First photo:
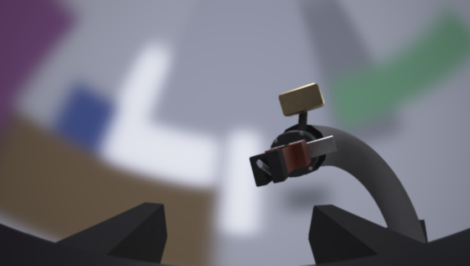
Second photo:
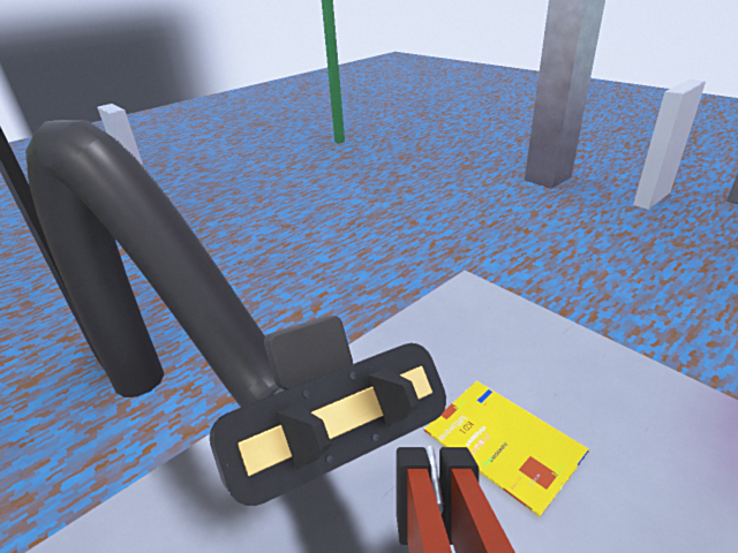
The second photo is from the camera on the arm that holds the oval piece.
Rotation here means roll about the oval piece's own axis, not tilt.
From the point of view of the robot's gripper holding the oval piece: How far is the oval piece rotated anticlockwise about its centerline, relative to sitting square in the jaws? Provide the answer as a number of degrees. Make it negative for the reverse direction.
-20
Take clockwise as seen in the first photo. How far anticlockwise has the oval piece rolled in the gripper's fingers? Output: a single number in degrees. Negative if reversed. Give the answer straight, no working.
+20
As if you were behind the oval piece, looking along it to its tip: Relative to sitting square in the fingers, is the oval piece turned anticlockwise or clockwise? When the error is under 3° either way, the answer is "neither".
Clockwise
